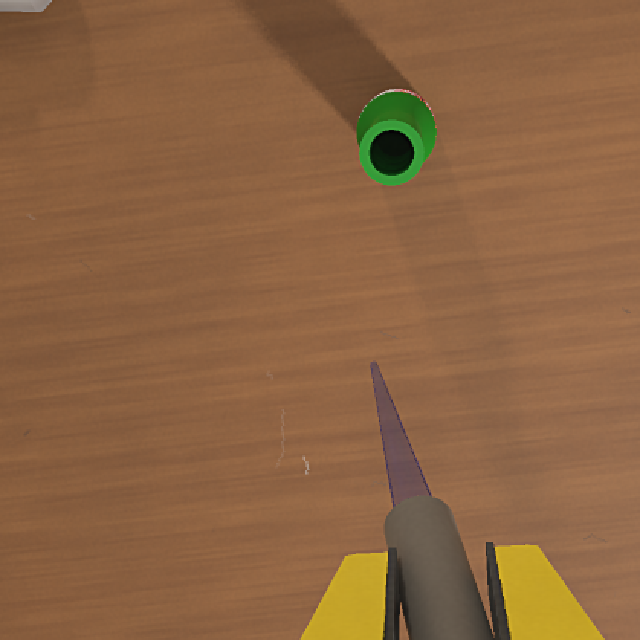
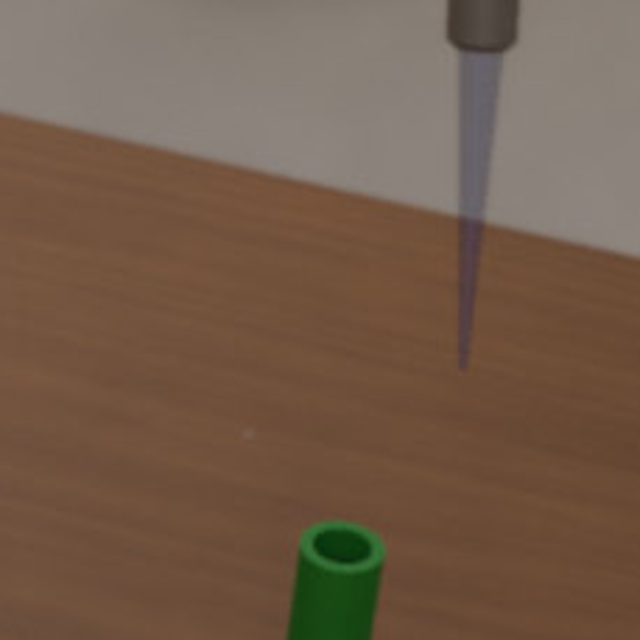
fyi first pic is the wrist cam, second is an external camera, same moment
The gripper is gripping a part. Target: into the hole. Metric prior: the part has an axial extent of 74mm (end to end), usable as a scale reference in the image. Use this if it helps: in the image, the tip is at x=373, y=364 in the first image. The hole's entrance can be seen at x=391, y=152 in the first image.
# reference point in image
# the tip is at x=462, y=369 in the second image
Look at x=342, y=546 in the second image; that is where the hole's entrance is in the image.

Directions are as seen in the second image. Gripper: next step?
Swing the part's rear end 6° right and 16° to the near side, pivoting on its tip. Shift the part 10.2 mm left and 28.1 mm to the near side. Then guide it straight in.
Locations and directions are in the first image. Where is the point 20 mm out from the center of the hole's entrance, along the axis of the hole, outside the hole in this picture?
x=389, y=164
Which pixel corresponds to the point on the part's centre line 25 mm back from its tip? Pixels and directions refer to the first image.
x=400, y=459
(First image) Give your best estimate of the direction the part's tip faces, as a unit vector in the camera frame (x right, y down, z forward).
[-0.14, -0.44, 0.89]
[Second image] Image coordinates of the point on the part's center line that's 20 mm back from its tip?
x=472, y=200
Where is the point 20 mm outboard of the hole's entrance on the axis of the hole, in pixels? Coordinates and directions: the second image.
x=365, y=393
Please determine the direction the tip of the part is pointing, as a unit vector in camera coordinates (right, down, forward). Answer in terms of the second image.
[-0.04, 0.97, 0.24]
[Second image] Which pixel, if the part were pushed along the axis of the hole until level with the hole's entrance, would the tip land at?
x=453, y=422
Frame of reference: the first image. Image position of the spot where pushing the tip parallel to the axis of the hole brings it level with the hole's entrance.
x=375, y=352
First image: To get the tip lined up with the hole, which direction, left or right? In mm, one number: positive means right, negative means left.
2.4
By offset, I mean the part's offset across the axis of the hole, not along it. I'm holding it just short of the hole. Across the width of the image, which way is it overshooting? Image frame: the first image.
To the left.
